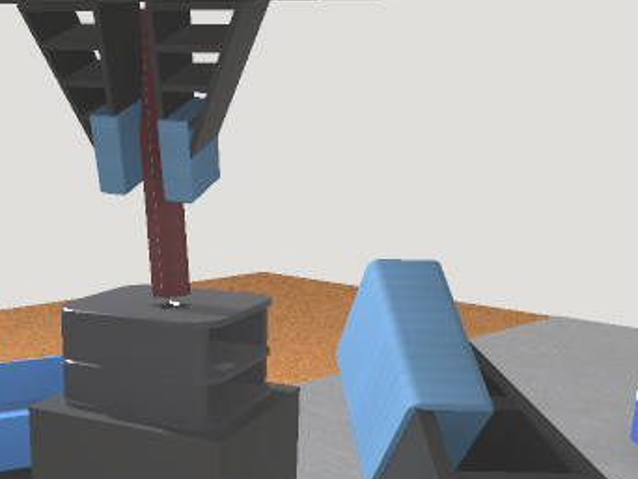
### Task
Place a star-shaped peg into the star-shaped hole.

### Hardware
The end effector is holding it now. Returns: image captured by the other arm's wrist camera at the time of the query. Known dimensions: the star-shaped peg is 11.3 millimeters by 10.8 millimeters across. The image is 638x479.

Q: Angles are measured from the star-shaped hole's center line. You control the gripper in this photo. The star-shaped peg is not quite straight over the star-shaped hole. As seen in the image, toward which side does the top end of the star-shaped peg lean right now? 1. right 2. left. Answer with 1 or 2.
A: 2

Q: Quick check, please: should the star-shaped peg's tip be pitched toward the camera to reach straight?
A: No
